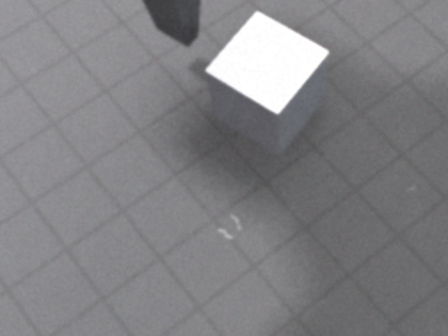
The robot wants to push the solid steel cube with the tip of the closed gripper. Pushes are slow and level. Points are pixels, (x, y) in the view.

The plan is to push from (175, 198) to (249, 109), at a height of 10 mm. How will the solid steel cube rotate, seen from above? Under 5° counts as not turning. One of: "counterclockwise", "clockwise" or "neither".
neither
